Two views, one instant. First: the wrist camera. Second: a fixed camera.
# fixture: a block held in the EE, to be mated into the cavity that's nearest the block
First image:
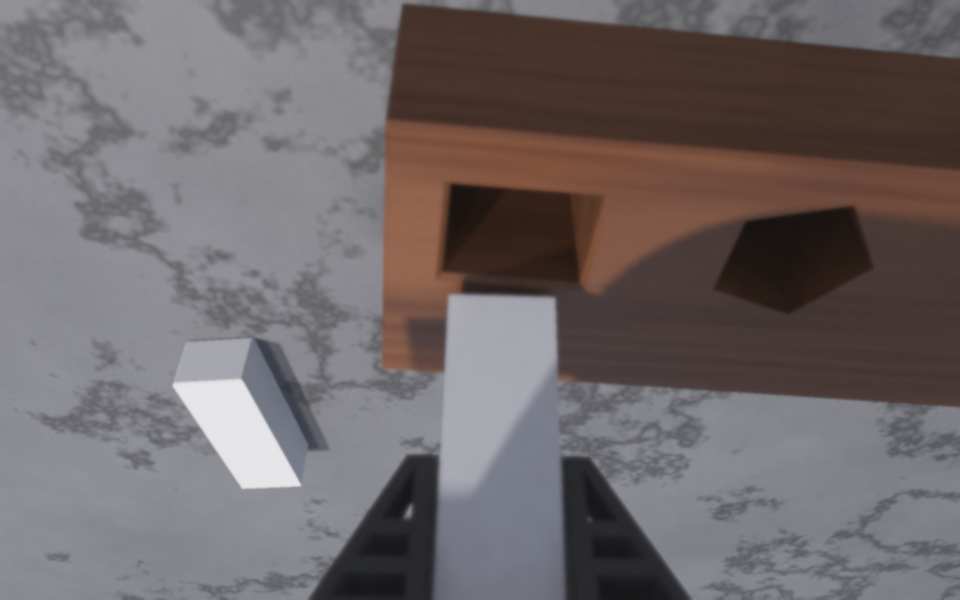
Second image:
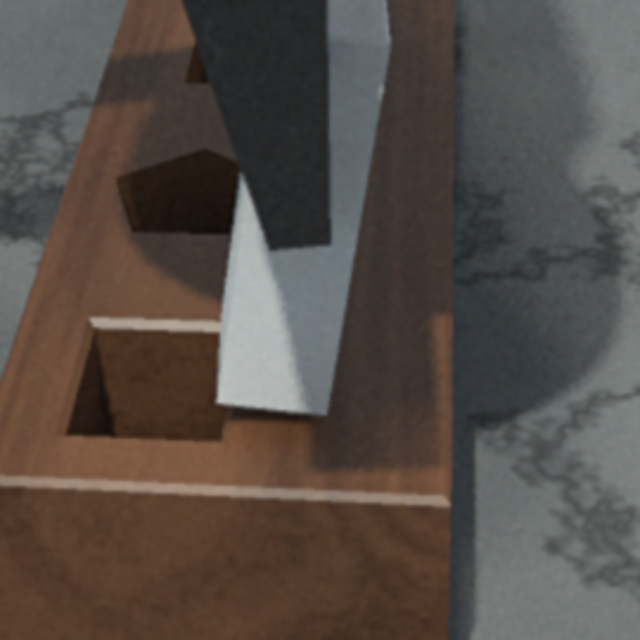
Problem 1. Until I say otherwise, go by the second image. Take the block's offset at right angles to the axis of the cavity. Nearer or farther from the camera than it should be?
nearer
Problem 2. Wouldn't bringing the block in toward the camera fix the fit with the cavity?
No
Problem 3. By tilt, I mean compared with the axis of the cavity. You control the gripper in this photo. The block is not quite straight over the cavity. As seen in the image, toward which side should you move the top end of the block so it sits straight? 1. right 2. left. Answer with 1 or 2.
2
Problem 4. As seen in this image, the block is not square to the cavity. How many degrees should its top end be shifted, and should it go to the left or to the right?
9 degrees, to the left
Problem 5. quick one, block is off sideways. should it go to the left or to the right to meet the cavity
to the left
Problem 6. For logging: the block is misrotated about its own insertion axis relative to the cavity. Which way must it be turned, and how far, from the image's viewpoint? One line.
clockwise 5 degrees
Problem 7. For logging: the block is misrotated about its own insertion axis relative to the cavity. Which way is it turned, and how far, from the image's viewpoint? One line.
counterclockwise 5 degrees
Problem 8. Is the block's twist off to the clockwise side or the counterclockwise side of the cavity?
counterclockwise
